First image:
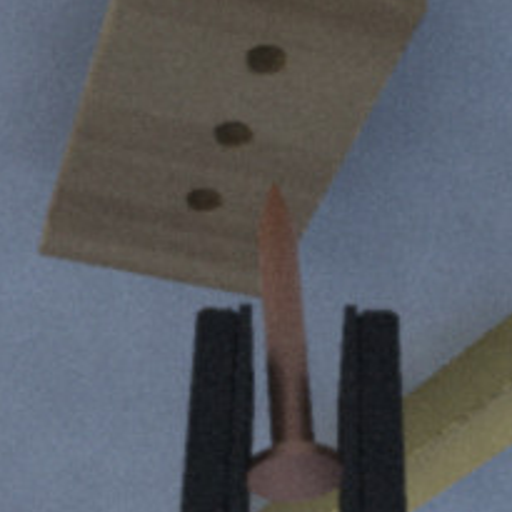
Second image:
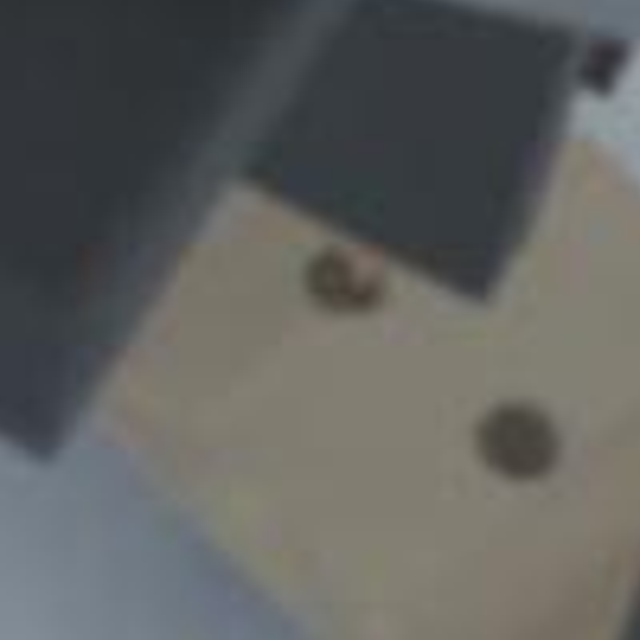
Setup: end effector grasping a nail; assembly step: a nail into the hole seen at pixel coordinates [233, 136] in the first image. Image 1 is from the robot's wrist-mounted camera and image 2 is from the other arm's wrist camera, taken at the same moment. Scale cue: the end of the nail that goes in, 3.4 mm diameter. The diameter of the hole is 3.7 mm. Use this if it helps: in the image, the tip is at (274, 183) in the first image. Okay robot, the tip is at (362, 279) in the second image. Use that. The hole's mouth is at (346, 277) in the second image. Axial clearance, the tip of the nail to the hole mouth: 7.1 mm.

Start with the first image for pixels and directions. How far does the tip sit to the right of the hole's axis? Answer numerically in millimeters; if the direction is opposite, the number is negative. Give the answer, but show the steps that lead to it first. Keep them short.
Tip at (274, 183), hole at (233, 136)
Gap along the axis ≈ 7.1 mm
Pushed straight in, it lands at (276, 125)
Its miss has a component of 42.3 px right
Scale that way ≈ 10.66 px/mm
Offset = 42.3 / 10.66 = 4.0 mm
=> 4.0
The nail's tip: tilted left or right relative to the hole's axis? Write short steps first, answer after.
Tip at (274, 183)
20 mm back along its center line: (287, 371)
If it were straight, that would be at (266, 375)
The difference has a component of 20.5 px right
At about 12.54 px/mm, that's 20.5 / 12.54 = 1.6 mm
Its rear end leans asin(1.6 / 20) = 5° that way, so its tip points left
=> left
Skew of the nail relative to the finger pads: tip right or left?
left
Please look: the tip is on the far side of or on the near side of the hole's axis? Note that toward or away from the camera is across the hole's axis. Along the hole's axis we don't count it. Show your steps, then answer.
The first image: tip at (274, 183), hole at (233, 136)
The second image: tip at (362, 279), hole at (346, 277)
Let g be the gap along the axis, d the offset away from the first image's camera, and s the offset to the right in the first image
s ≈ 4.0 mm
In the first image it looks 4.0 mm out along the axis: 0.74 g + 0.67 d - 0.01 s = 4.0
In the second image it looks 0.7 mm across the axis (right is positive): -0.96 d - 0.28 s = 0.7
Solving: g = 7.2 mm, d = -1.9 mm
=> near side
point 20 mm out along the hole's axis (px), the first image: (221, 312)
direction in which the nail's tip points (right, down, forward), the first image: [-0.10, -0.74, 0.66]
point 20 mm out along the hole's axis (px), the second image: (417, 23)
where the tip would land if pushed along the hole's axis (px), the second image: (338, 363)
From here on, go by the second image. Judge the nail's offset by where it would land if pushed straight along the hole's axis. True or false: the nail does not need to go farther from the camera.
False
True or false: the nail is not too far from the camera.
True
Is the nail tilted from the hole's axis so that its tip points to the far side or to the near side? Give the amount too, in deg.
5° to the far side
